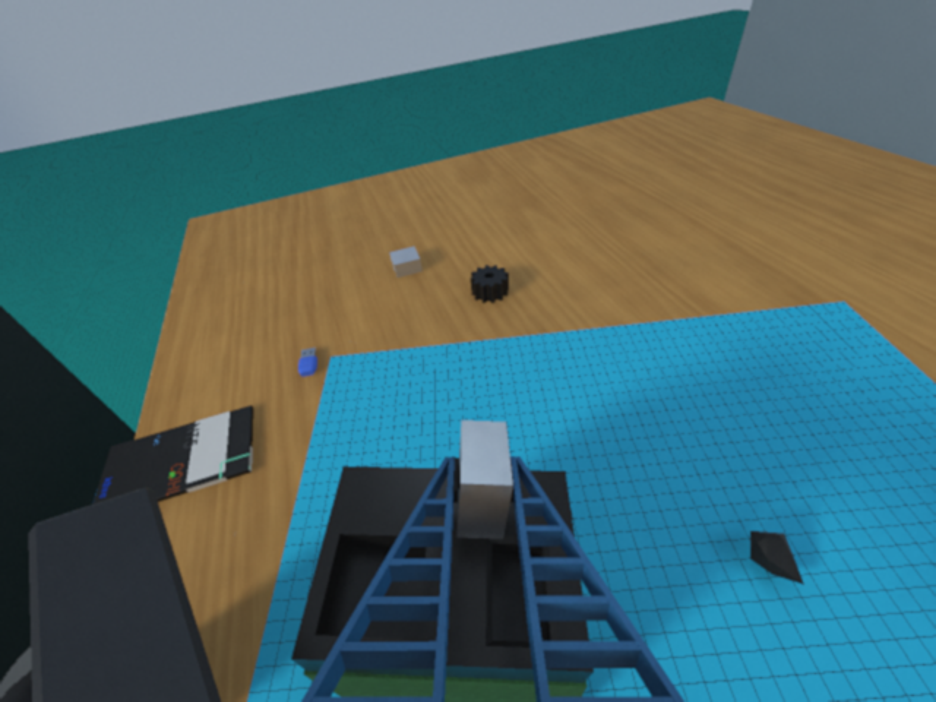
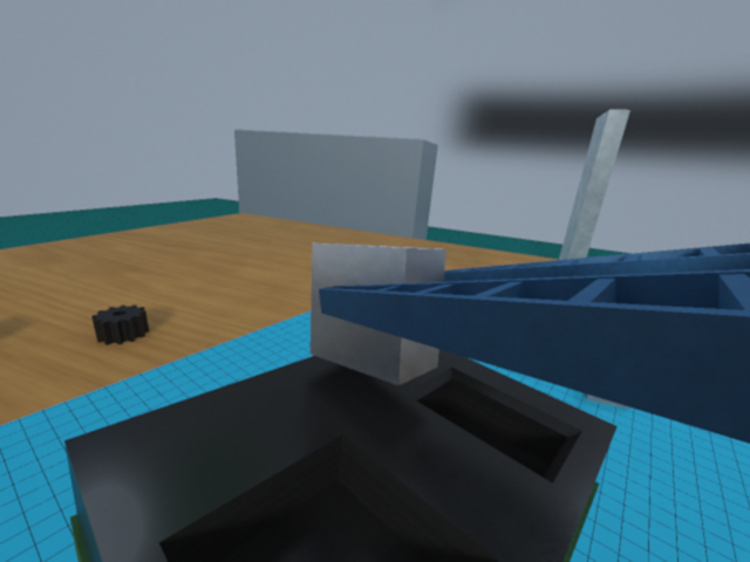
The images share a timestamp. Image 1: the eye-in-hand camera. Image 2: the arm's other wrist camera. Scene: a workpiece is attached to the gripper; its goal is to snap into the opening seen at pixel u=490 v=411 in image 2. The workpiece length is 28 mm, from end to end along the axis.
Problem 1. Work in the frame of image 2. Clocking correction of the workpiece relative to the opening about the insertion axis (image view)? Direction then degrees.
CW 2 deg

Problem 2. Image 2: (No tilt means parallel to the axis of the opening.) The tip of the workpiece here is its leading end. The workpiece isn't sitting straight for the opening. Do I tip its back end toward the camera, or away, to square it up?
Toward

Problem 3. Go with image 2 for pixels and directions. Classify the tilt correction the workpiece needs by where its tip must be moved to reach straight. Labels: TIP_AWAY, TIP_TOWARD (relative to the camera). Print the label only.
TIP_AWAY

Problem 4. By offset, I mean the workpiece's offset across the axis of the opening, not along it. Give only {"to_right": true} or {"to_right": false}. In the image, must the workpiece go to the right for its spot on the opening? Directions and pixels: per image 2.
{"to_right": true}

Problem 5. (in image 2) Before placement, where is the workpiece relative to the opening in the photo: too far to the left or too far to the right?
It's too far to the left.

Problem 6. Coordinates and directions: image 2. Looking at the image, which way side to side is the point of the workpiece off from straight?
Right

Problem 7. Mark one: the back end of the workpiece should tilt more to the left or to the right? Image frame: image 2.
right

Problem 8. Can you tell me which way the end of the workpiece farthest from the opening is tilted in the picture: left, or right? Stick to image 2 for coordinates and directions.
Left
